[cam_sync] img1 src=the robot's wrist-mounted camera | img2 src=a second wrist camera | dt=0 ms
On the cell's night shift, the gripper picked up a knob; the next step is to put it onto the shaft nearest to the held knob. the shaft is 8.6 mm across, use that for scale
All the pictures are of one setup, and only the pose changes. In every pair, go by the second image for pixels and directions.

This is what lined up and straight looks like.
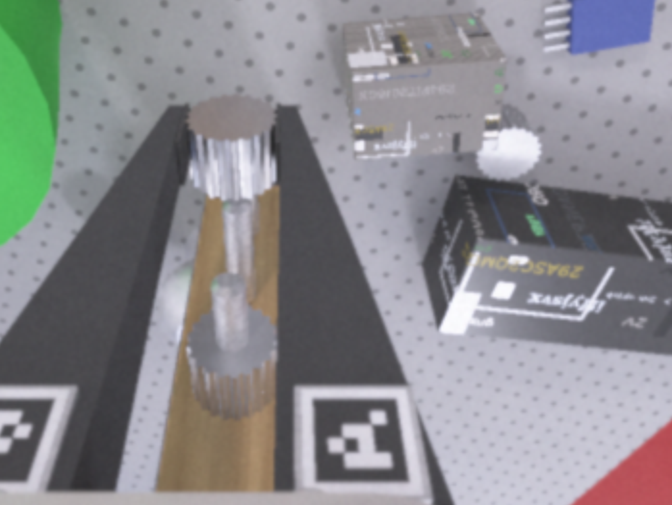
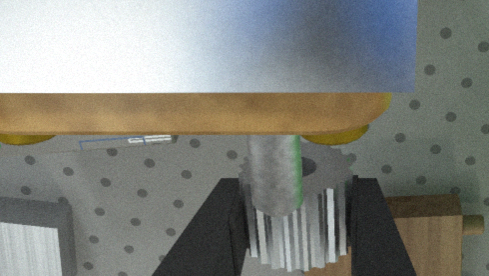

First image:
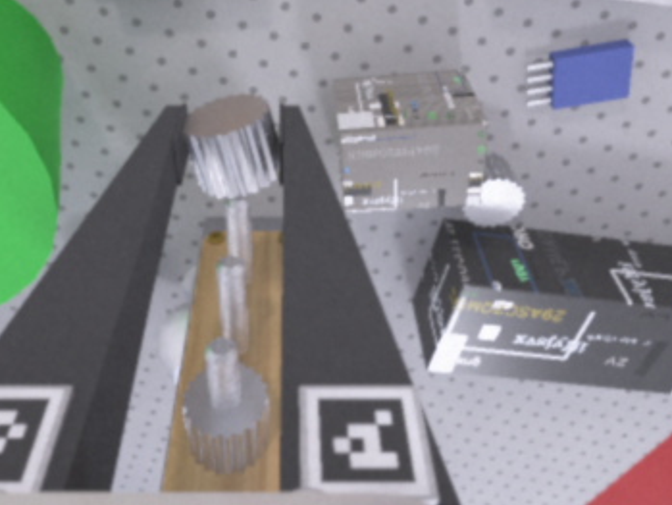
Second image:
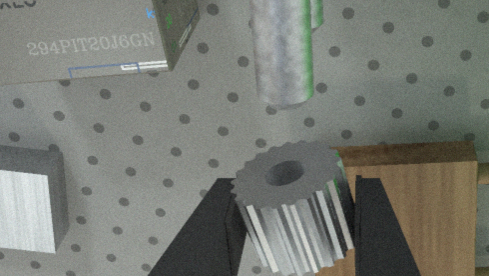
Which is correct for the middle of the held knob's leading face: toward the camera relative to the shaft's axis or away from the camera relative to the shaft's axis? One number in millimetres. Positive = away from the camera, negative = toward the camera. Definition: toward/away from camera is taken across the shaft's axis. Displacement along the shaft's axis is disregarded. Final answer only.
3
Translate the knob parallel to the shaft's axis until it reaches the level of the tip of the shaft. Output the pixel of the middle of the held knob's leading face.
[275, 26]
